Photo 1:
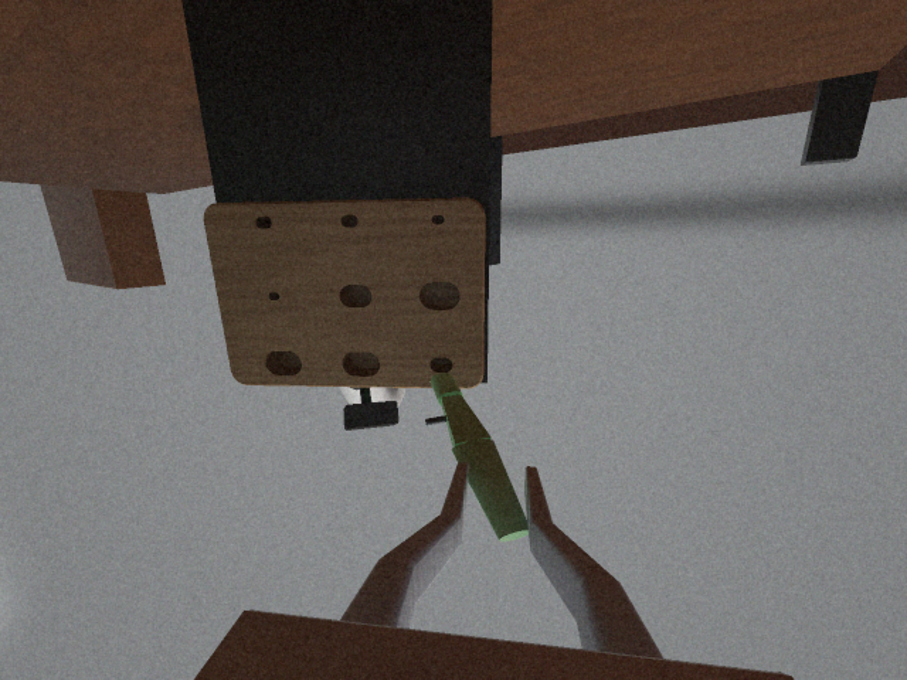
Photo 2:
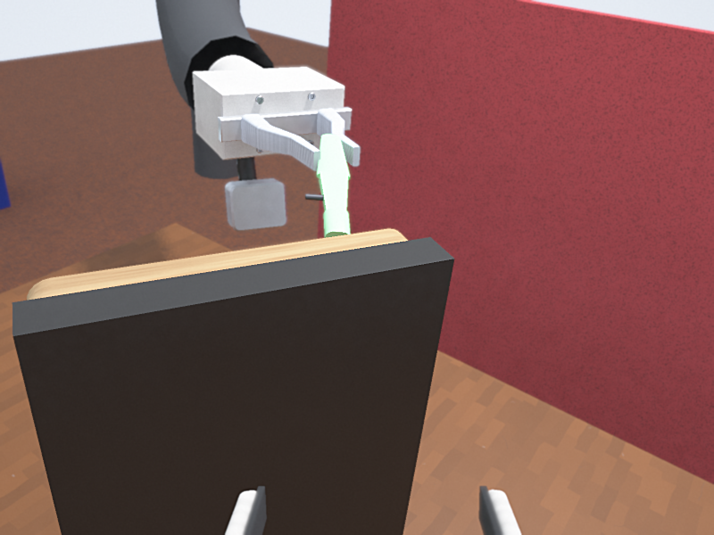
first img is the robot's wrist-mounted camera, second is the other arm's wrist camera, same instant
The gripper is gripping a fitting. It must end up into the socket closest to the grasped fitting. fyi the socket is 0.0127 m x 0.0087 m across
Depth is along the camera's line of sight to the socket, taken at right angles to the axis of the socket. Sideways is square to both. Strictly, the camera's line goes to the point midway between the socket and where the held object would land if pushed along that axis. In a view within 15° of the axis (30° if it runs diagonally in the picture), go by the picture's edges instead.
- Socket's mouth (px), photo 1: [441, 365]
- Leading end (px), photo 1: [441, 379]
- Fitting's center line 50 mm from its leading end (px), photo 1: [474, 448]
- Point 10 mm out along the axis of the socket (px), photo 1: [439, 371]
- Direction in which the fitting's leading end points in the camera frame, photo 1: [-0.28, -0.44, 0.86]
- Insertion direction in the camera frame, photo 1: [0.07, -0.26, 0.96]
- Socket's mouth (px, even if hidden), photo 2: [352, 262]
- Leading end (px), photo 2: [337, 238]
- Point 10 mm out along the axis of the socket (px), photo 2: [342, 250]
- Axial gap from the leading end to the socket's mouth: 2.2 cm
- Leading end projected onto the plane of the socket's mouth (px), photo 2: [357, 260]
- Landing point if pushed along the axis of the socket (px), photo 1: [445, 365]
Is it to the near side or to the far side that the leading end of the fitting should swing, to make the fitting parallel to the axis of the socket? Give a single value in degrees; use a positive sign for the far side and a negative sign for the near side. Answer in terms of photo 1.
6
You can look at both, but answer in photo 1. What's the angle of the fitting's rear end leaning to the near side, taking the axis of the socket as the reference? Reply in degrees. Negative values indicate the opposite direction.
-6
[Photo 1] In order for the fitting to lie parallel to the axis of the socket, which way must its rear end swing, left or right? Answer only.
Left
